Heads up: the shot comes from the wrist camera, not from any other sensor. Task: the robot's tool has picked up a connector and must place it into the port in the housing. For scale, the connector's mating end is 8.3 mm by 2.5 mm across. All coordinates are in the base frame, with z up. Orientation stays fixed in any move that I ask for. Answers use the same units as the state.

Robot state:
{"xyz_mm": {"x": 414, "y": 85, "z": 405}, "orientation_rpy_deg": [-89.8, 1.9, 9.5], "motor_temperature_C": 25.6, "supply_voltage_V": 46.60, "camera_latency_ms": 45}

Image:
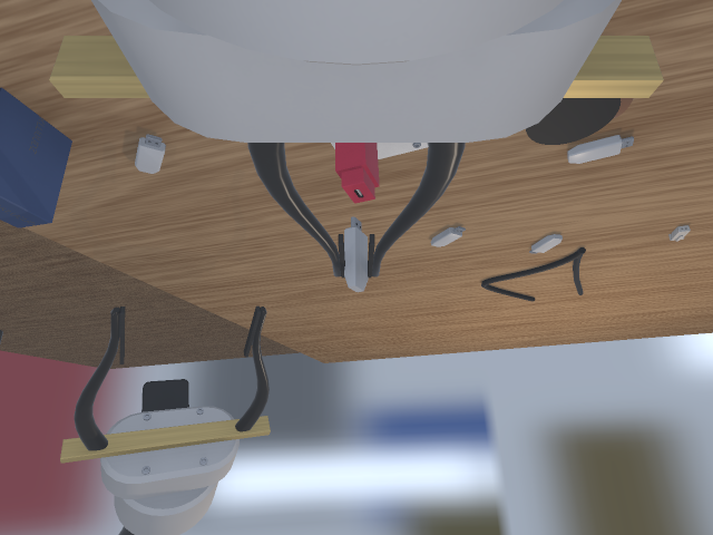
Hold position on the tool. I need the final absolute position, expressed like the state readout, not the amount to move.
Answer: {"x": 414, "y": 85, "z": 405}
